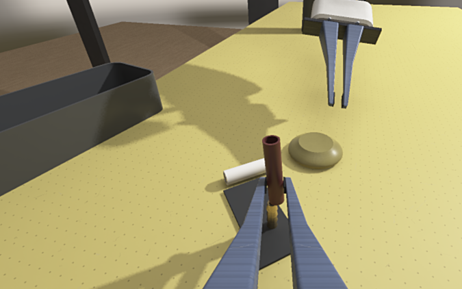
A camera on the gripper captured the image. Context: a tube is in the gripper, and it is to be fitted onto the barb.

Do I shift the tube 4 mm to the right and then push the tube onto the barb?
No. That move goes the wrong way. Swing the tube's upper end 4° to the right and 2° nearer to the camera, pivoting on its lower end. Shift the tube 4 mm to the left. Then push it straight on.
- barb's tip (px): (271, 202)
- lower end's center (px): (276, 199)
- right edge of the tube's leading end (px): (284, 199)
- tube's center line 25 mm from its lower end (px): (274, 173)
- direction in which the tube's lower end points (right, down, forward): [0.07, 0.86, 0.50]
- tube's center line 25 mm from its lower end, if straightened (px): (276, 174)
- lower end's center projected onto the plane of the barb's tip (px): (276, 202)
